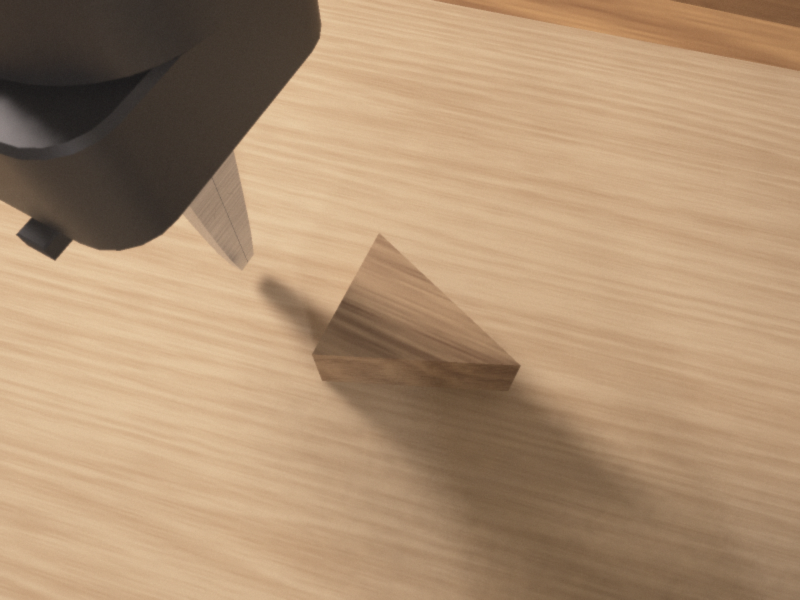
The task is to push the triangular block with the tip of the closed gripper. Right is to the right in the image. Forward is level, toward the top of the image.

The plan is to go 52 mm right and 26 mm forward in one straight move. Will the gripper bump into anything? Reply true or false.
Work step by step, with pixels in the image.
Path of the gripper's tip: (243, 261) to (381, 201)
Height above the table: 6 mm to 6 mm
Nothing is in the way.
Answer: false
